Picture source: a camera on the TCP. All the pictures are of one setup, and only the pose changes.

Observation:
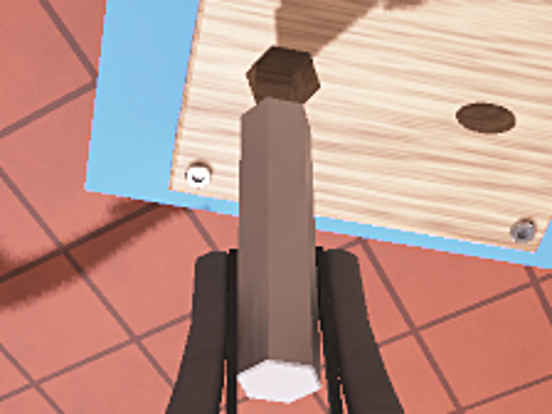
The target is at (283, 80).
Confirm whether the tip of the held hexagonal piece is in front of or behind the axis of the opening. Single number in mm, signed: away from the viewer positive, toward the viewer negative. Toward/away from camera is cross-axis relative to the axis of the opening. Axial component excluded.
-1
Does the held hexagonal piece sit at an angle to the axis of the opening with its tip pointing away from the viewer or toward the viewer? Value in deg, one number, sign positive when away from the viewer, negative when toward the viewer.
-18.6
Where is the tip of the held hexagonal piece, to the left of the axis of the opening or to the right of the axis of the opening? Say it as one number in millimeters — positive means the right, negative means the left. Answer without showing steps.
-2
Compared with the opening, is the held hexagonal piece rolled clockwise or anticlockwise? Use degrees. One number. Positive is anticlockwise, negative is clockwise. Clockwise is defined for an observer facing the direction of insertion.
-3.6
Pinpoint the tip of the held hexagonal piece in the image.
(275, 121)
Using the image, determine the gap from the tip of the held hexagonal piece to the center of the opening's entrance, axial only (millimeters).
18 mm

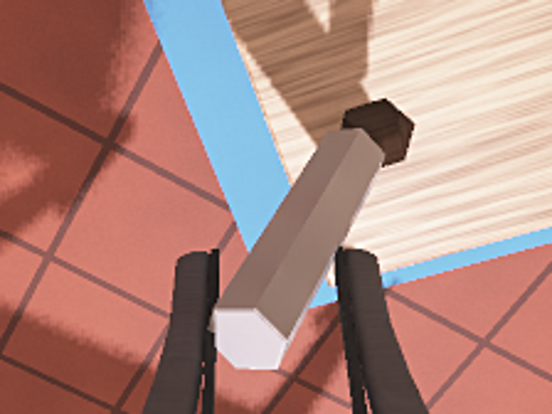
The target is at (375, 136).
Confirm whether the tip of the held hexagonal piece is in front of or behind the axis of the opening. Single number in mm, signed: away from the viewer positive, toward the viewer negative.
2
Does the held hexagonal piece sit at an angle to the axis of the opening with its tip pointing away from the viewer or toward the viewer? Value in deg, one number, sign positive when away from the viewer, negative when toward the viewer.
-4.5
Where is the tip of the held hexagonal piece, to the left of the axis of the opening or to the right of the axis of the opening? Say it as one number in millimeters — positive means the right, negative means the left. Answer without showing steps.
-5
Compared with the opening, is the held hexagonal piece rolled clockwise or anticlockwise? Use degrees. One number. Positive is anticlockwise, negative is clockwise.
-4.5
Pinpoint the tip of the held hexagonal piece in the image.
(352, 156)
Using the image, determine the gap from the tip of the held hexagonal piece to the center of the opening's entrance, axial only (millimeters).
4 mm

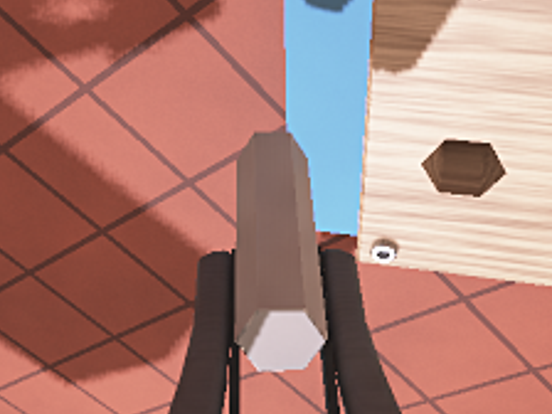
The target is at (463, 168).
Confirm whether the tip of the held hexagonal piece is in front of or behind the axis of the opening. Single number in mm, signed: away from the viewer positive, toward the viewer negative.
4
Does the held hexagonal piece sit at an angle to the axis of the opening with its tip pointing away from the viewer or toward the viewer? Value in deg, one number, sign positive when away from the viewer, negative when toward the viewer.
14.5
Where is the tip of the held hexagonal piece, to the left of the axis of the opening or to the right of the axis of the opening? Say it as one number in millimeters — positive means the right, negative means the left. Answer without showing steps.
-34
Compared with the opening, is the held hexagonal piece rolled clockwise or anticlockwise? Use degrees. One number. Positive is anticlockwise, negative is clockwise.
0.0
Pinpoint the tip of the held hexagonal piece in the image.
(272, 158)
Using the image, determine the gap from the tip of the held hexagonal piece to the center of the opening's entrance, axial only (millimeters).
2 mm

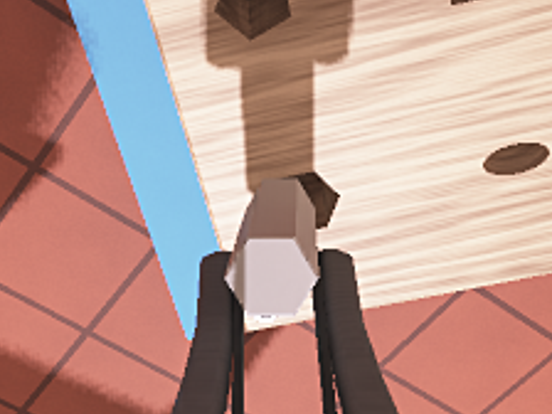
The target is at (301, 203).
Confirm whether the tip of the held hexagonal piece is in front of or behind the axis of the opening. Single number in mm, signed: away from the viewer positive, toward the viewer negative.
-2
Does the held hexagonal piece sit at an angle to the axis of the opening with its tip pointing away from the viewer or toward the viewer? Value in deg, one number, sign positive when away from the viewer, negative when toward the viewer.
21.6
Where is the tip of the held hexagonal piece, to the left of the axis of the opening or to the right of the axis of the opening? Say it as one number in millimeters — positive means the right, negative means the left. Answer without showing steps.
-4
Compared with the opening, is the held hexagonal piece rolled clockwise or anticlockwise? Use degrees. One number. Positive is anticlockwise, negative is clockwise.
-12.2
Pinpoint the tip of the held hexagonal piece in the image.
(280, 207)
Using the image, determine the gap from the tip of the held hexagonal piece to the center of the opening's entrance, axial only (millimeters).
3 mm

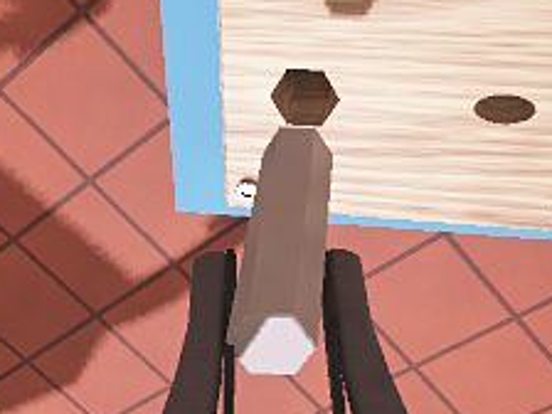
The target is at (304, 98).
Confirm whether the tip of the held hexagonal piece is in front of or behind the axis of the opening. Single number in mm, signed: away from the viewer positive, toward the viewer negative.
-4
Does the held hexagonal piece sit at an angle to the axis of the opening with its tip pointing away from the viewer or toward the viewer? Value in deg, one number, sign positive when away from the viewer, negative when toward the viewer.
-0.5
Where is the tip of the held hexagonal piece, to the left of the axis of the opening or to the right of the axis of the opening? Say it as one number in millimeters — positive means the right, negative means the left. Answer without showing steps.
1
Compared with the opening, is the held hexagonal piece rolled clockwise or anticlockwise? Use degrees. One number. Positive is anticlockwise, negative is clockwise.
1.5
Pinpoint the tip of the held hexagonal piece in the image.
(297, 153)
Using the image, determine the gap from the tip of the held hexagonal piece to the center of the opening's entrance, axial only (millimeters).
30 mm

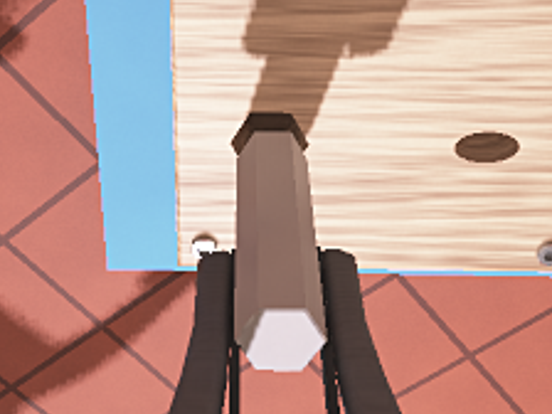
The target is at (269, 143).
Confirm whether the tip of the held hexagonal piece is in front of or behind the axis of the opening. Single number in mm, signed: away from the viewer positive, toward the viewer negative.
0
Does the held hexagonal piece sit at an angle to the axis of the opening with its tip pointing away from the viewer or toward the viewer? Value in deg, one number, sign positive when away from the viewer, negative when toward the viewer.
-0.3
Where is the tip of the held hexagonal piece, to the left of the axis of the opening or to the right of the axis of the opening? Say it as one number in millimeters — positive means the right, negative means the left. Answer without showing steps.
0
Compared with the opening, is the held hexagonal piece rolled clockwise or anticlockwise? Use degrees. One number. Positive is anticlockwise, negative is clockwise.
0.0
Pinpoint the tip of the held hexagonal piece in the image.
(271, 158)
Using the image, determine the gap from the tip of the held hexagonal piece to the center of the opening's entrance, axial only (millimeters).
5 mm

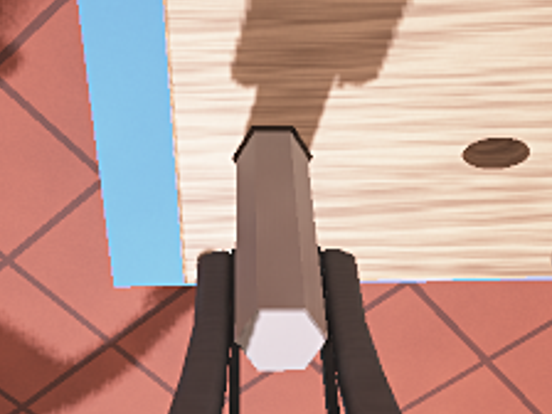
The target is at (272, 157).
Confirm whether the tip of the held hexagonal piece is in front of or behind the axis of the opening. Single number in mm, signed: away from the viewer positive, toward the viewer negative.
0
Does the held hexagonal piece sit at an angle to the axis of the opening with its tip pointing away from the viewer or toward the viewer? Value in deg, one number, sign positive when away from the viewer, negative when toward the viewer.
0.0
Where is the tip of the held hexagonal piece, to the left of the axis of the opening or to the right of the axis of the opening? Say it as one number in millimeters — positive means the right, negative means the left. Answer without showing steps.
0
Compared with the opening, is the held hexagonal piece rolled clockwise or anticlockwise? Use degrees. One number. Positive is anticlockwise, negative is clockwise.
0.0
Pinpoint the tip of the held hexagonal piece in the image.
(272, 158)
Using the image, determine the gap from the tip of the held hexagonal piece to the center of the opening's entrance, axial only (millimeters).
0 mm
